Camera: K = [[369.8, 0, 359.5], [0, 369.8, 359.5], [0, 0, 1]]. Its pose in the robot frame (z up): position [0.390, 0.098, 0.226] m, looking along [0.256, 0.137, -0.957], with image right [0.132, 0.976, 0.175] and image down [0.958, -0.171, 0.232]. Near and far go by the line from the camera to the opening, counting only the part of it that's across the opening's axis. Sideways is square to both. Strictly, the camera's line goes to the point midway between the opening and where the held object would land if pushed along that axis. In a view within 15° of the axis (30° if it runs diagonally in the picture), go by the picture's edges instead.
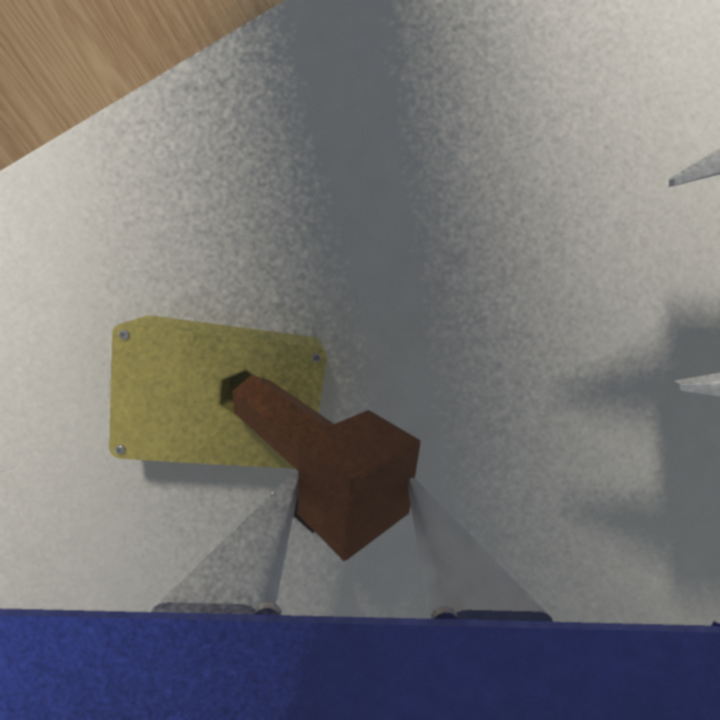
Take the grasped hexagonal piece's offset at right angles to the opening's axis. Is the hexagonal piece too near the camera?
Yes
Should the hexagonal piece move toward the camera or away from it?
away
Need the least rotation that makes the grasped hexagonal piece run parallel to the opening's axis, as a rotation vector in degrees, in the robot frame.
[32, -14, 0]
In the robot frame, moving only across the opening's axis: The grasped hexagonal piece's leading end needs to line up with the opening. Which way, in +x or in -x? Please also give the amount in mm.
1 mm +x
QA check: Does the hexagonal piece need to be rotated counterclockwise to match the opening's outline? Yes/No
No
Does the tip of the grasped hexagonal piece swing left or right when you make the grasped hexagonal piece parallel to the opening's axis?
Right
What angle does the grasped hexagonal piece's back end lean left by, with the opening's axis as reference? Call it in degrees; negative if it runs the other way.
-35
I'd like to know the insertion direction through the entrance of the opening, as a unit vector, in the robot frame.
[0.00, 0.00, -1.00]
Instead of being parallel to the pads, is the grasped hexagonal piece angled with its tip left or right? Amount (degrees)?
43 deg left
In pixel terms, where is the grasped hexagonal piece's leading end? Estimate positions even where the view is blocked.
x=252, y=396
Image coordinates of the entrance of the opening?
x=243, y=395
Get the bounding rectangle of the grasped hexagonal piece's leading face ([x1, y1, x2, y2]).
[233, 376, 270, 415]
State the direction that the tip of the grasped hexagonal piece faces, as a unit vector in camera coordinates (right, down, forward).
[-0.68, -0.32, 0.66]
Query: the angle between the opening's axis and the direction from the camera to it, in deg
20
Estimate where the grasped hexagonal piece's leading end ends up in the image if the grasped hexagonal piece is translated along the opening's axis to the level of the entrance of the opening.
x=253, y=391
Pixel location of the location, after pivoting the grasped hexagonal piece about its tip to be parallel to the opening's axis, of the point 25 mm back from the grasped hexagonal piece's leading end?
x=246, y=414
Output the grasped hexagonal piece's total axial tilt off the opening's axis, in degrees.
35
